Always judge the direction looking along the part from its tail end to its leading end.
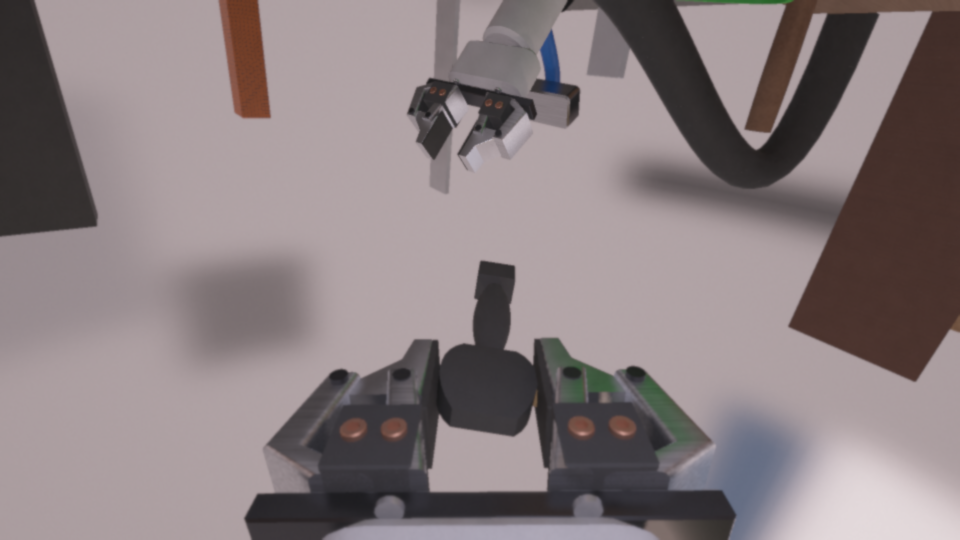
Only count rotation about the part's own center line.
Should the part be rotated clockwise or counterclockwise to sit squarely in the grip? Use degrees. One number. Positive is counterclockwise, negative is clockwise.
9
